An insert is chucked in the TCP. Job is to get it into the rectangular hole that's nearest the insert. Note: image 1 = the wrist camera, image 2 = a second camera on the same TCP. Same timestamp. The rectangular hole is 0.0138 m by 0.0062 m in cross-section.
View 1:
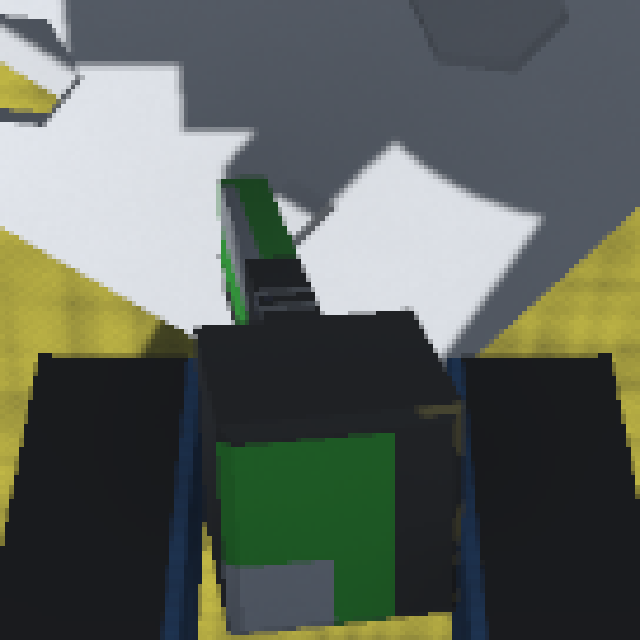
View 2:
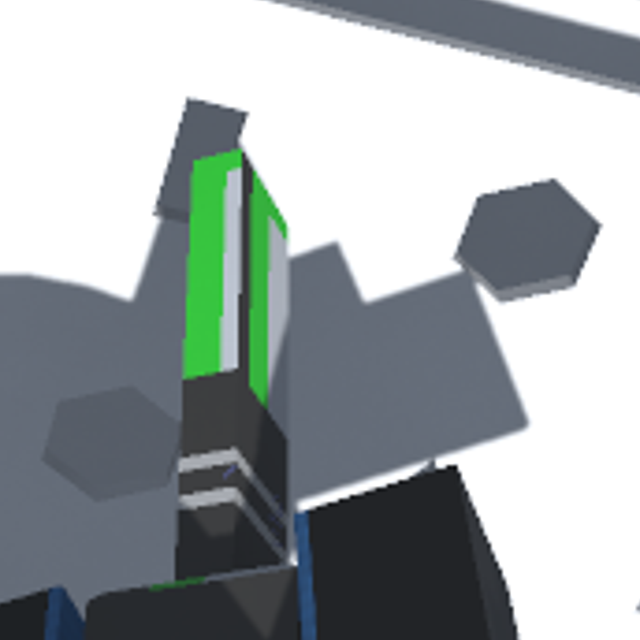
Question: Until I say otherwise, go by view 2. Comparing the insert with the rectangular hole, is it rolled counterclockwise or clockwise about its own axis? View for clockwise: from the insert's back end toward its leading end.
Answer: counterclockwise

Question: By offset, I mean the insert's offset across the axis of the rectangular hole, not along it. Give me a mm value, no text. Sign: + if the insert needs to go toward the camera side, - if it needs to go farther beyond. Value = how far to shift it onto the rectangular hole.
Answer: 1.4

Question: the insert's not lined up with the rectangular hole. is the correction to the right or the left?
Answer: to the left

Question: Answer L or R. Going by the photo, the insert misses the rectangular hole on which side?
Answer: R

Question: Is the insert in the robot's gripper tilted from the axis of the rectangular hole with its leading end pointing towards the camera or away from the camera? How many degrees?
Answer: towards, 21.4 degrees

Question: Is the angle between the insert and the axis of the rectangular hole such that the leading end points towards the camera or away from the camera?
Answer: towards
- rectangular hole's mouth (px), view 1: (276, 231)
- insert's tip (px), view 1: (244, 233)
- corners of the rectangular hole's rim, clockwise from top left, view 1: (291, 178), (337, 206), (262, 282), (217, 256)
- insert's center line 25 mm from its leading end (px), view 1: (274, 321)
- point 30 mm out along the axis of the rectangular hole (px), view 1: (266, 426)
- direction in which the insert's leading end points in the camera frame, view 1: [-0.16, -0.21, 0.96]
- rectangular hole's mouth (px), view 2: (199, 164)
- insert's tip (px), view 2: (241, 194)
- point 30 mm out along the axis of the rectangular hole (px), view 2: (199, 334)
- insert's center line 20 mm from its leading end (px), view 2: (238, 365)
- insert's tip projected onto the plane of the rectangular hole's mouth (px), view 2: (240, 176)
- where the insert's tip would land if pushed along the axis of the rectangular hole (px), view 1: (245, 211)
